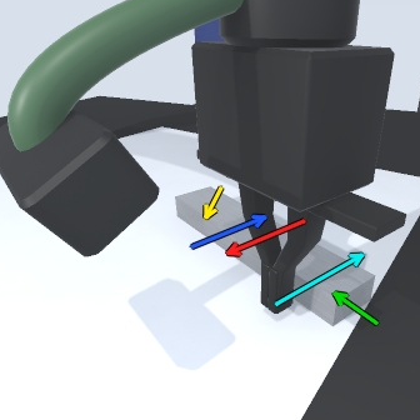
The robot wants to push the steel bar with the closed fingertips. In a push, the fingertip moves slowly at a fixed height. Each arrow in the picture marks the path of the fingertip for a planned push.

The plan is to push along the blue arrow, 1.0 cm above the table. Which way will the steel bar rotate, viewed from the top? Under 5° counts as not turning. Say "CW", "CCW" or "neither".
CW
